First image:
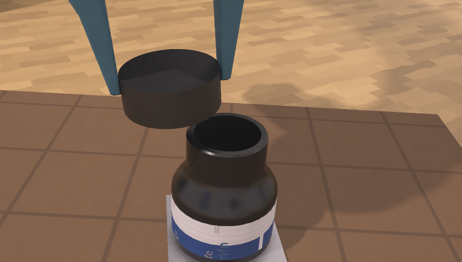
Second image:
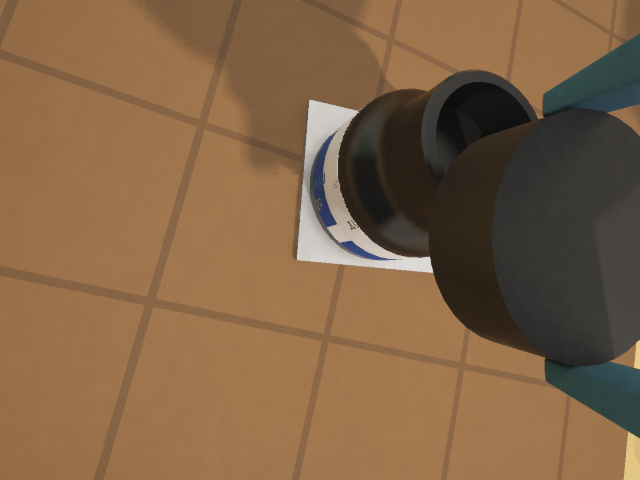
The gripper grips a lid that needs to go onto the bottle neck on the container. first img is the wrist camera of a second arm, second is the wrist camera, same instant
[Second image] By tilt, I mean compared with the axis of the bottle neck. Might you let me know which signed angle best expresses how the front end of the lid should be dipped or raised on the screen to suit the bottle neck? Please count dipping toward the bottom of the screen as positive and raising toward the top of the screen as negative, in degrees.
+4°

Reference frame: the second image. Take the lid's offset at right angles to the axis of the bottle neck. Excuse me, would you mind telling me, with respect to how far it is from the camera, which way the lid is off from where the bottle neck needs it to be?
Too near the camera

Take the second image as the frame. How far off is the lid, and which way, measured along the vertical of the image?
22 mm toward the bottom

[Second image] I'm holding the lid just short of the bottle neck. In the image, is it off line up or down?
down
